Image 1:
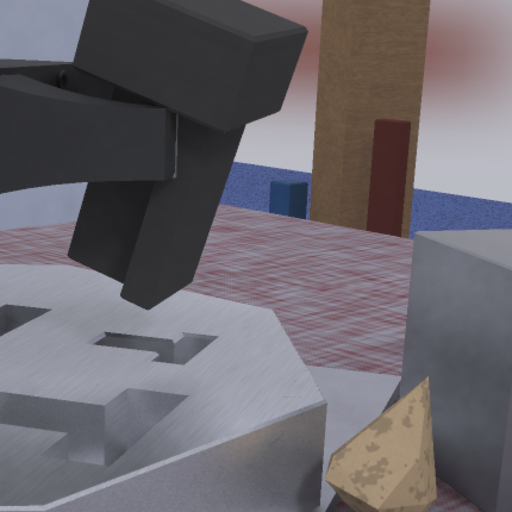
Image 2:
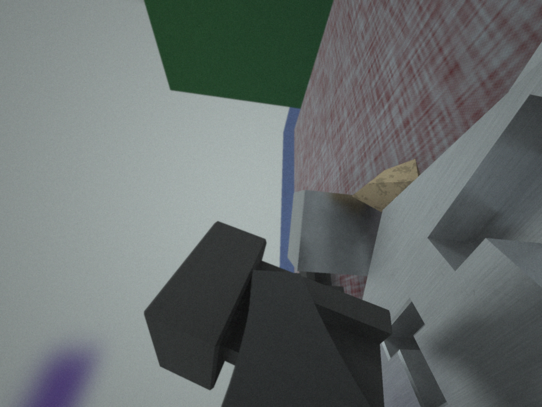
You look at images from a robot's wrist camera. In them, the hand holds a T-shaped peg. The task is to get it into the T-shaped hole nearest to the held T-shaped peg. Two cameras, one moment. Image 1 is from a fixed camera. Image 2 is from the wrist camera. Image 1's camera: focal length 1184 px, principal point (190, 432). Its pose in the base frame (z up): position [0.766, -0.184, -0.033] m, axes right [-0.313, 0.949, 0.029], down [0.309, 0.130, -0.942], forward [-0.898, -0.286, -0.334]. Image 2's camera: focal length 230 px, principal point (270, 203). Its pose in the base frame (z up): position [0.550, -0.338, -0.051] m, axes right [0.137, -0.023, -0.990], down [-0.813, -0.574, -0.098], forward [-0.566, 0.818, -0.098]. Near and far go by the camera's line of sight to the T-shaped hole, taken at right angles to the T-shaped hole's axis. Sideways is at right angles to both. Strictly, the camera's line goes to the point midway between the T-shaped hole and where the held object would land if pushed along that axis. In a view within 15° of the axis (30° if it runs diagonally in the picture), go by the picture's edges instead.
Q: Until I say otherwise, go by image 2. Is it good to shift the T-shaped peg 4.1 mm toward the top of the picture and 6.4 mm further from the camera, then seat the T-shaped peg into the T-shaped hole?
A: Not yet. Tilt the T-shaped peg's rear end 19° toward the bottom of the picture and 3° nearer to the camera, pivoting on its leading end. Roll it 3° anticlockwise, as seen from its rear end. Then make that move, and guide it straight in.

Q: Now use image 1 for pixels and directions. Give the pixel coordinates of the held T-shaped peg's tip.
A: (123, 275)

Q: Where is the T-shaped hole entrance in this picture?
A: (147, 343)

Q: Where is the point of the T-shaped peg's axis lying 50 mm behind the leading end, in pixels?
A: (175, 106)

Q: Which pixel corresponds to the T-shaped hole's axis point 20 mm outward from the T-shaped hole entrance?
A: (148, 276)

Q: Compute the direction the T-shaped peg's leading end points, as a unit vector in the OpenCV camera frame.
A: [-0.30, 0.83, 0.47]

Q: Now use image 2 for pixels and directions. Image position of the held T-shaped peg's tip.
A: (374, 369)

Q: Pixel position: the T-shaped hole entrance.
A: (411, 357)

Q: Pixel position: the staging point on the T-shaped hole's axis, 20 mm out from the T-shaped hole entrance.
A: (365, 356)

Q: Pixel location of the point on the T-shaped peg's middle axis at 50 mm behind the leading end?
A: (249, 316)

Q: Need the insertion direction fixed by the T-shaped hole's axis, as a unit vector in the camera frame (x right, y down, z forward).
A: [0.99, 0.10, 0.10]

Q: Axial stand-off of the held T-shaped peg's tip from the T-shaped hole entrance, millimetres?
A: 20.5 mm

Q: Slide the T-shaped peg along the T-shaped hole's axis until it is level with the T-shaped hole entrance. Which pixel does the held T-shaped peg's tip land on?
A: (425, 370)

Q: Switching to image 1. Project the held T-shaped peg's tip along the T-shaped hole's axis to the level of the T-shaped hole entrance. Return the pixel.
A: (122, 345)
